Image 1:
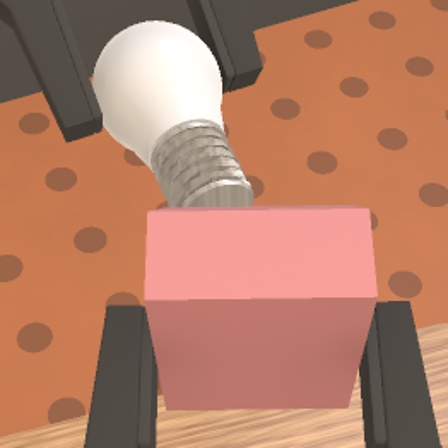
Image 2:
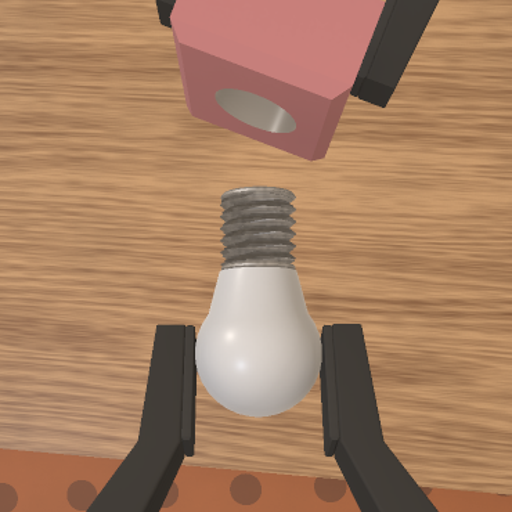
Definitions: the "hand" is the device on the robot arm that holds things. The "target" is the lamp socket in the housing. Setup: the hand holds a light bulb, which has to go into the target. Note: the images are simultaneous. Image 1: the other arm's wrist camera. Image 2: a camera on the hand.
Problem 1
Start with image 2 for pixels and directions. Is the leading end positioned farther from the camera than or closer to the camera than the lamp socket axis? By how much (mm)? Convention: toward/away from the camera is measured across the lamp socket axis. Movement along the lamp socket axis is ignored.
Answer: 2.1 mm farther

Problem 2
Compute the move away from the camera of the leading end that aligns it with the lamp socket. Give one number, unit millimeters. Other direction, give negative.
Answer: -2.1

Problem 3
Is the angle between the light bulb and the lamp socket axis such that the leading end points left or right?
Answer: left
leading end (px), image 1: (217, 211)
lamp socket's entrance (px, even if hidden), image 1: (253, 270)
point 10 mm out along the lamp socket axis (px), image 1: (252, 217)
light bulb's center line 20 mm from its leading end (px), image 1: (174, 125)
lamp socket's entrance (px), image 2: (255, 111)
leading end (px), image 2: (257, 194)
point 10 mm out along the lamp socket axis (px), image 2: (235, 163)
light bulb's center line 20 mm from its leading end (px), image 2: (258, 304)
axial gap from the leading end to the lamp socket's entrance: 13.1 mm
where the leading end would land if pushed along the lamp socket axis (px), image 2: (284, 127)
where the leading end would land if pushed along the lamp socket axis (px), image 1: (217, 280)
